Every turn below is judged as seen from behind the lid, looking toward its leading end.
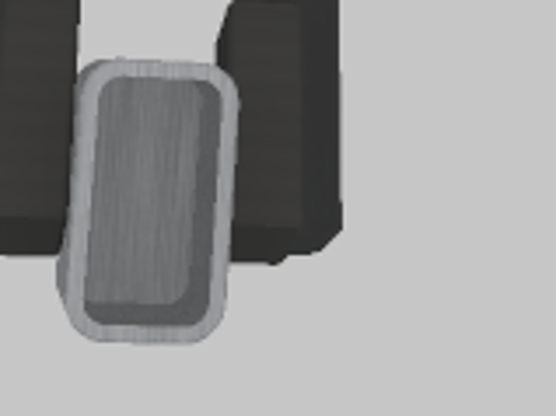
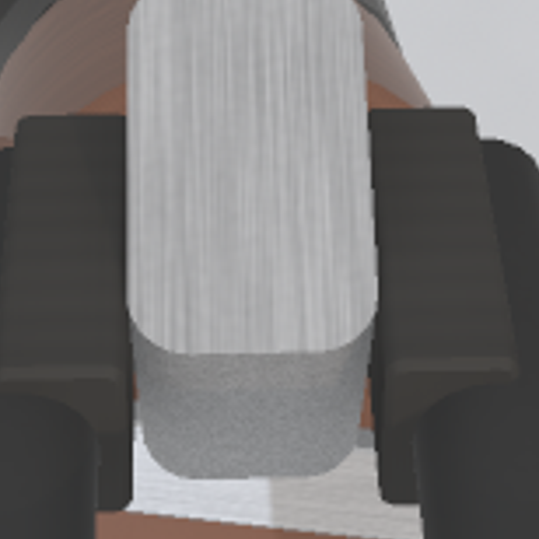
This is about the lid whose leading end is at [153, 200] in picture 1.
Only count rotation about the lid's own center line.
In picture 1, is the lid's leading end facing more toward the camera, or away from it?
toward
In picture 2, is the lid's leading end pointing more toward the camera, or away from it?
away
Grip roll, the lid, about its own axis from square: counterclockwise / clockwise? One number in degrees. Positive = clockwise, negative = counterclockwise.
0
